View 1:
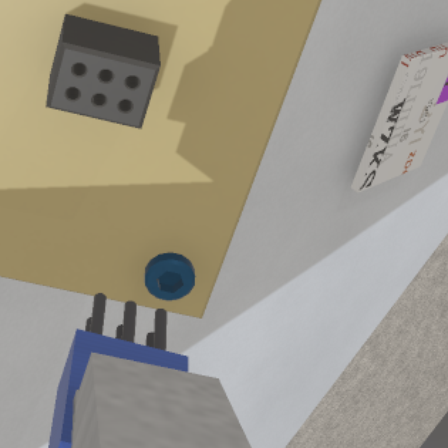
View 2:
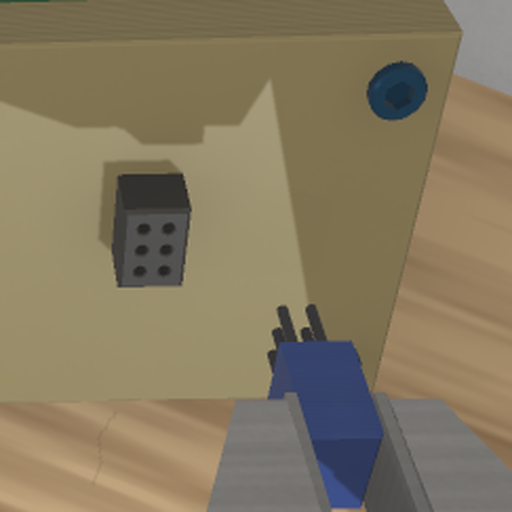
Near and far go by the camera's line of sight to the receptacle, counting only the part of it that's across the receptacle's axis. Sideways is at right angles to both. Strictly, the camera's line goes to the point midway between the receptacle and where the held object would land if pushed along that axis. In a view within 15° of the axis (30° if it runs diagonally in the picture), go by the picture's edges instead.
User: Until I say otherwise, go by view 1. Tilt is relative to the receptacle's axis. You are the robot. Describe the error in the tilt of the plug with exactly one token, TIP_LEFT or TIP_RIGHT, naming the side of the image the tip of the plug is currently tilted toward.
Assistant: TIP_RIGHT
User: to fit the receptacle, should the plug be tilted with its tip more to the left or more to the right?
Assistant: left
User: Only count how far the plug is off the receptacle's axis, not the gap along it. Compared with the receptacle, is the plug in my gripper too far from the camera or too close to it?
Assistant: It's too far from the camera.
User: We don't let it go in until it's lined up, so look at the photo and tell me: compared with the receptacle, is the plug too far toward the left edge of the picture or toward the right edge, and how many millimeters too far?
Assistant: Toward the right edge, 2.2 mm
